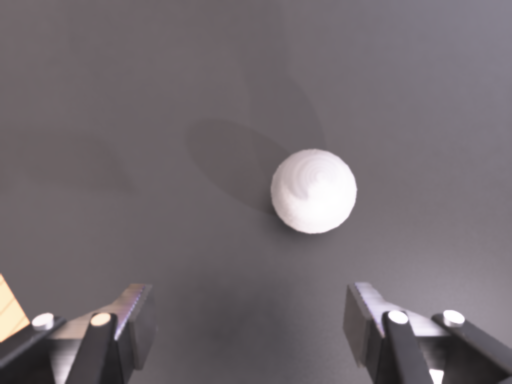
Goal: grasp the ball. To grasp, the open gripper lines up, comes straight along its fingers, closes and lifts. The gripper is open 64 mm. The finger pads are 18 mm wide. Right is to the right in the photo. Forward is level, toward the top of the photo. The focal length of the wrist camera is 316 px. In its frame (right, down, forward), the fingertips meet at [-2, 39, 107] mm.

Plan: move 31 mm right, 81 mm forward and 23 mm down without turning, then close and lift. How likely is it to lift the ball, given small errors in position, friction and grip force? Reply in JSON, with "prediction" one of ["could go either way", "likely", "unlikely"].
{"prediction": "unlikely"}
